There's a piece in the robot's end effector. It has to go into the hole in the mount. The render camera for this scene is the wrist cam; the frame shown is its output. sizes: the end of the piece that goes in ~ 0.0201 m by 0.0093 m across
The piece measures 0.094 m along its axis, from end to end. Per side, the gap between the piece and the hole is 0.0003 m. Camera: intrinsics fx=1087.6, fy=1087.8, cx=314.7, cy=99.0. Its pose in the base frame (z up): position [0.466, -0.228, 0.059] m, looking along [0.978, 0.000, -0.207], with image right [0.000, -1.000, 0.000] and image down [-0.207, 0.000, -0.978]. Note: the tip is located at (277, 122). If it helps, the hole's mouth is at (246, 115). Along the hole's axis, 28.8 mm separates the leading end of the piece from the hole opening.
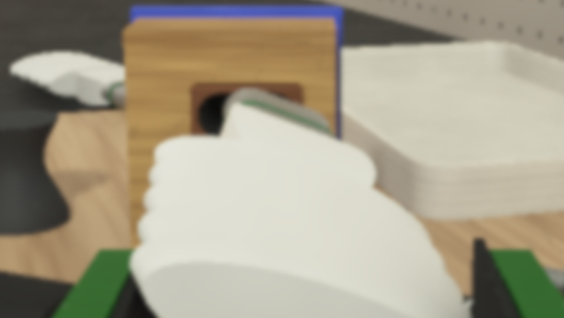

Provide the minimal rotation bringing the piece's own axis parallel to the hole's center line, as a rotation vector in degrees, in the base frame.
[0, 0, -5]
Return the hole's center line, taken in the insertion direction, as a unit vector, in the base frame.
[1.00, 0.00, 0.00]
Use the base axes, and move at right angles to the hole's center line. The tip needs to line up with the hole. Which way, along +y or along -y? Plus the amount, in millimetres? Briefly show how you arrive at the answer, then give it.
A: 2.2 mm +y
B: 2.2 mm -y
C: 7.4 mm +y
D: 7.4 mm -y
Move right ≈ -7.4 mm, along [0.00, -1.00, 0.00]
Move toward the bottom of the picture ≈ 5.3 mm, along [0.00, 0.00, -1.00]
y: -7.4 × -1.0 + 5.3 × 0.0 = 7.4 mm
=> C
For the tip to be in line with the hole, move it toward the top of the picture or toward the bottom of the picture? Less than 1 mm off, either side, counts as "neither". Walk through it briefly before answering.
Tip at (277, 122), hole at (246, 115)
Gap along the axis ≈ 28.8 mm
Pushed straight in, it lands at (281, 90)
Its miss has a component of 25.1 px toward the top of the picture
Scale that way ≈ 4.7 px/mm
Offset = 25.1 / 4.7 = 5.3 mm
=> down
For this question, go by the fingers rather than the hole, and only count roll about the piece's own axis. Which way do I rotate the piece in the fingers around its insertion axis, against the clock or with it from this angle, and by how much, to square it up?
Against the clock, 22°
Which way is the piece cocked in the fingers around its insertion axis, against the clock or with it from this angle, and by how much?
With the clock, 22°
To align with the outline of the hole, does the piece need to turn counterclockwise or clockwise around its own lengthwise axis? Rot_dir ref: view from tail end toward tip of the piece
counterclockwise
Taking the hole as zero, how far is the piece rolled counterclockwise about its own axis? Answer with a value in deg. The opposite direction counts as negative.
-22
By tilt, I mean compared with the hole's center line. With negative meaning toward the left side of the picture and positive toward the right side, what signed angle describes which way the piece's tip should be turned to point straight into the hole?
+5°
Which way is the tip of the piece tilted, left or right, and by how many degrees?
Left, 5 degrees
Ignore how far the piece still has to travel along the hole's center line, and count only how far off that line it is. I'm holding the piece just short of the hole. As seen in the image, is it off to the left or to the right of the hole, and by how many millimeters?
To the right, 7.4 mm
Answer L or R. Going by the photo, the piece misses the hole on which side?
R
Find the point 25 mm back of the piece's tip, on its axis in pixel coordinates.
(285, 158)
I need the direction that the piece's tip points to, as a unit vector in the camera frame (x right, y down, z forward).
[-0.09, -0.21, 0.97]
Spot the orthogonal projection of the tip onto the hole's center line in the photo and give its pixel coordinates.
(236, 151)
